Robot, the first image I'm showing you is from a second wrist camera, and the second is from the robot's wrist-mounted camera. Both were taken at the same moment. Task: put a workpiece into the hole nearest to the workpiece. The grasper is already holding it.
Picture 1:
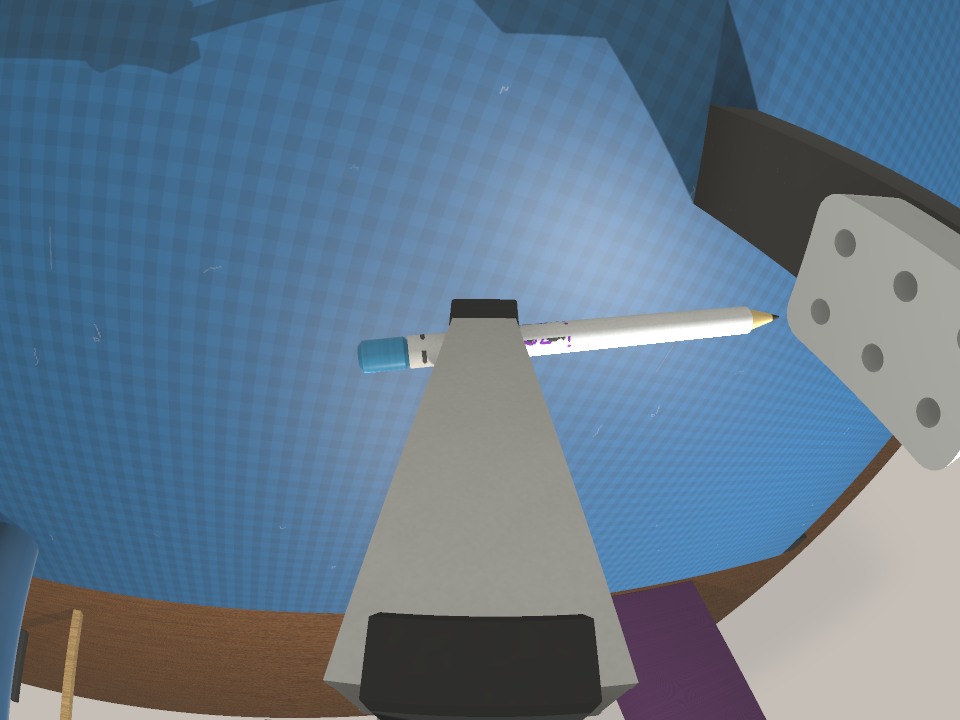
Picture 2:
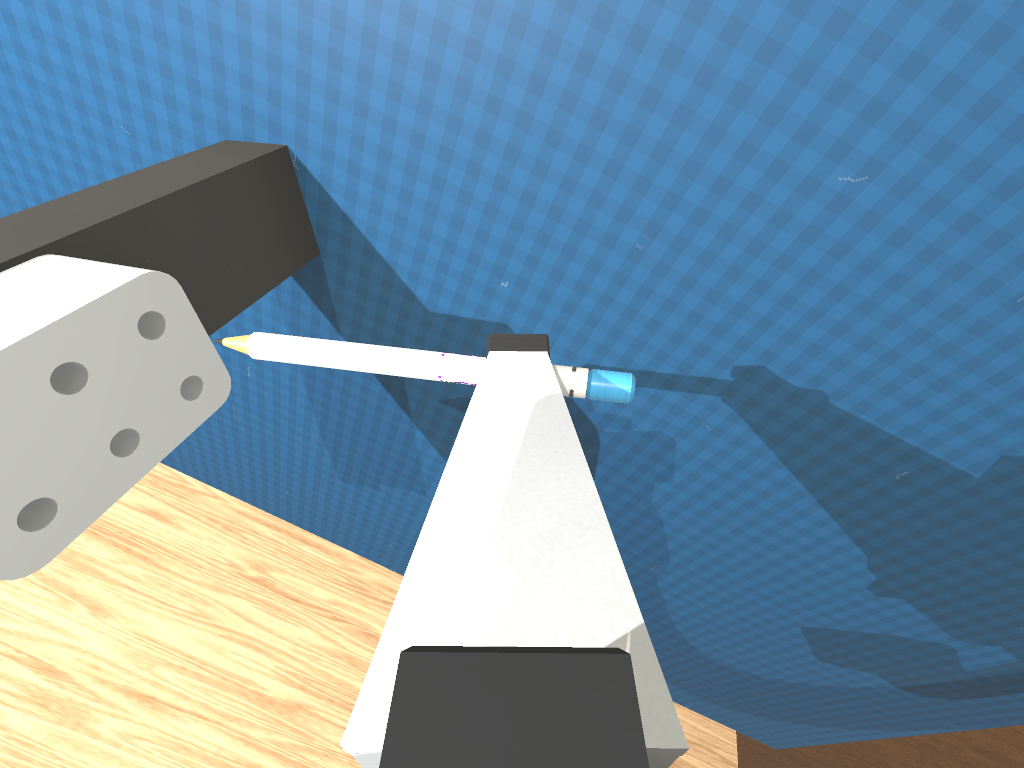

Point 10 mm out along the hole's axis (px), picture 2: (180, 330)
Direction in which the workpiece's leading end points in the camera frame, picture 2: [-0.98, -0.12, 0.13]

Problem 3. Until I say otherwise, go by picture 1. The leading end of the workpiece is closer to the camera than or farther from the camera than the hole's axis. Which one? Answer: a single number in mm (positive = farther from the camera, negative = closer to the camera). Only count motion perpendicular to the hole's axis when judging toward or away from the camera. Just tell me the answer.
-0.8

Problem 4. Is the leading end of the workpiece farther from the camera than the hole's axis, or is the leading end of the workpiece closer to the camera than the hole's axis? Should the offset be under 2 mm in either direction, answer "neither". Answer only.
neither
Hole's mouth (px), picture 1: (820, 311)

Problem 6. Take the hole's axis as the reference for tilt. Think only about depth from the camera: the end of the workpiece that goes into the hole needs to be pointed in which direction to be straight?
Away from the camera

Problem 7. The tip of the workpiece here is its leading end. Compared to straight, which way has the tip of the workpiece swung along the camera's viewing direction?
Toward the camera

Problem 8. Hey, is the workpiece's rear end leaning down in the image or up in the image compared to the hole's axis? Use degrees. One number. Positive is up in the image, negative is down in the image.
4

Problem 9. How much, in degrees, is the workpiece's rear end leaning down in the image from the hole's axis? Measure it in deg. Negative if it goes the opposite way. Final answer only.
-4
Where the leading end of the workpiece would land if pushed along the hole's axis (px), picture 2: (154, 329)
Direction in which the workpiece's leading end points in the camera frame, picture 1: [0.99, -0.10, 0.13]
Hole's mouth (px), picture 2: (152, 325)
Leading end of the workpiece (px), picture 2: (214, 340)
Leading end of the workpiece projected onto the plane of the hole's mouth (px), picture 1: (821, 308)
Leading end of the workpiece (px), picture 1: (778, 316)
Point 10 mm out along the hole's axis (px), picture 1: (801, 315)
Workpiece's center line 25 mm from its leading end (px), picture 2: (295, 350)

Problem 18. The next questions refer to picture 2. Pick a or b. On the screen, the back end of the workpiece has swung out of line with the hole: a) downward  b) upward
b
